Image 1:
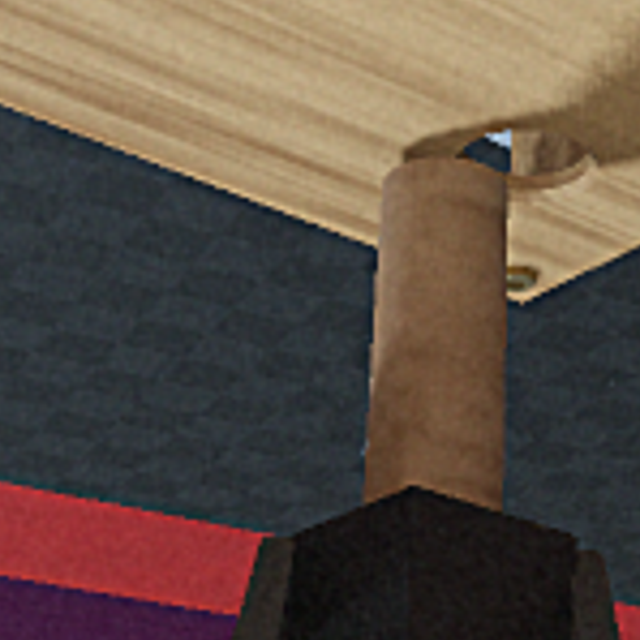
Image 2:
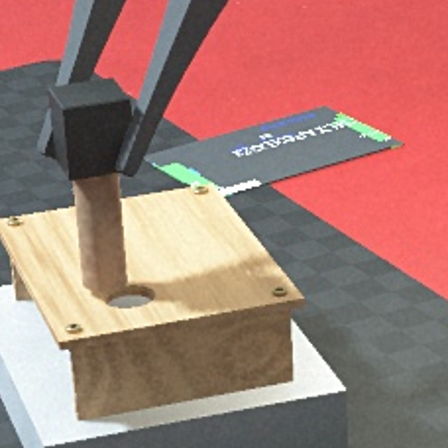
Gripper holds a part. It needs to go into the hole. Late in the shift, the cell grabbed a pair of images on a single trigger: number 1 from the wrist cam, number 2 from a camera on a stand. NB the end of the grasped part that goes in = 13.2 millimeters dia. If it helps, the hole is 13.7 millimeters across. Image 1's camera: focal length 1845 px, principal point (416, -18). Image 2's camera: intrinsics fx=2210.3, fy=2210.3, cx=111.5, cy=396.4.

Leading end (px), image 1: (445, 188)
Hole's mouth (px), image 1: (526, 168)
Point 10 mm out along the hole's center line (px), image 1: (525, 253)
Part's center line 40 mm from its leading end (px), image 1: (430, 570)
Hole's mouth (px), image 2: (128, 296)
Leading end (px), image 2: (105, 282)
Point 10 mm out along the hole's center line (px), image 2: (126, 265)
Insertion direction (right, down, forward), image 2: [0.08, 0.88, 0.46]
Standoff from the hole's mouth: 2.7 mm
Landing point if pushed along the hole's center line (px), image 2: (105, 290)
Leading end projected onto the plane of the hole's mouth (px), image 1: (445, 165)
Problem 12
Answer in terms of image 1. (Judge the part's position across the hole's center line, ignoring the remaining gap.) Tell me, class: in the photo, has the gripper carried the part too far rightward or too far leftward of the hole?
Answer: It has carried it too far leftward.
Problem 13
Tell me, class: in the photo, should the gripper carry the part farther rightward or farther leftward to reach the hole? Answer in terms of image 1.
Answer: It should carry it farther rightward.
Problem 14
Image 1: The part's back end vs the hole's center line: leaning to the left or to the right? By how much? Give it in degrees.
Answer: 0 degrees
